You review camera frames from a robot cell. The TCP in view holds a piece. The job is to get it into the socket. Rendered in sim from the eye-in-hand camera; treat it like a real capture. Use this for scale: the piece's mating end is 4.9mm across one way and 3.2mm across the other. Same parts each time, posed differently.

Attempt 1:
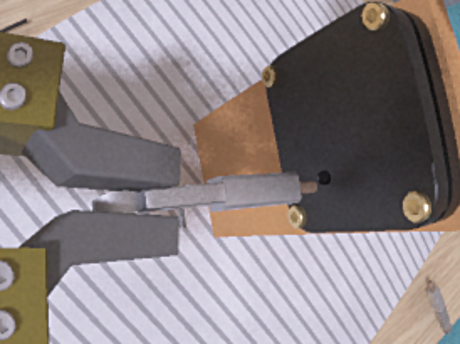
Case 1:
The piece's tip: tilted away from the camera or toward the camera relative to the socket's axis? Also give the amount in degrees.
Toward, 1.7°
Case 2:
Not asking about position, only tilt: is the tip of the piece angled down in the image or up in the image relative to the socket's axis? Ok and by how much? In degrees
Down, 4.0°
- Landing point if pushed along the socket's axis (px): x=323, y=185
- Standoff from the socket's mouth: 4.4 mm

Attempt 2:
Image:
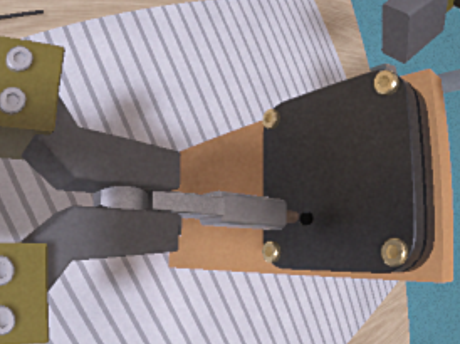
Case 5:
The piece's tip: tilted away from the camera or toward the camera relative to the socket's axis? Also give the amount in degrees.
0.0°
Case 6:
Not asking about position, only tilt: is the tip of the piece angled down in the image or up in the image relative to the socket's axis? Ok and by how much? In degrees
0.0°
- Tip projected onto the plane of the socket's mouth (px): x=306, y=218
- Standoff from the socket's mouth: 6.1 mm

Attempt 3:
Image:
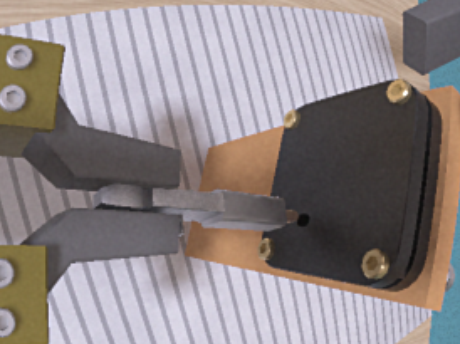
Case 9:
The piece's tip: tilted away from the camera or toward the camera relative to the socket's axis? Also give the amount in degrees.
Away, 9.4°
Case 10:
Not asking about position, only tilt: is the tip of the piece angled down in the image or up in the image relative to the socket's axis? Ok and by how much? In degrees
Up, 7.9°
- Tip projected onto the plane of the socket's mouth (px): x=302, y=220
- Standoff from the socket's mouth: 3.9 mm

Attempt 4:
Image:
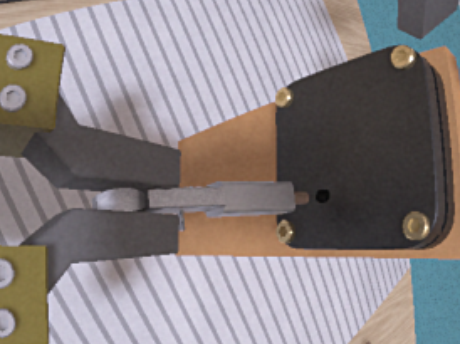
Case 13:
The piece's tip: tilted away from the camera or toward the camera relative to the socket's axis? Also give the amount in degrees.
Toward, 5.3°
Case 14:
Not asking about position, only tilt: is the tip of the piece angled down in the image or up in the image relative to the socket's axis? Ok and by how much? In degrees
Up, 7.1°
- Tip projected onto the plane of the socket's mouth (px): x=319, y=201
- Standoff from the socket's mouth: 7.2 mm

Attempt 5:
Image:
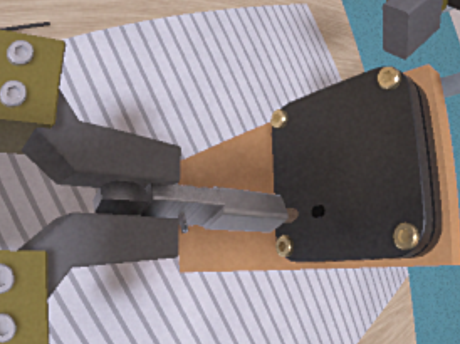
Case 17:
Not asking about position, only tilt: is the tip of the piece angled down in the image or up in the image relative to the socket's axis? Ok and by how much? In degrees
Up, 0.4°
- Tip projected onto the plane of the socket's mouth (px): x=318, y=218
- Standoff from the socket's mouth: 11.8 mm
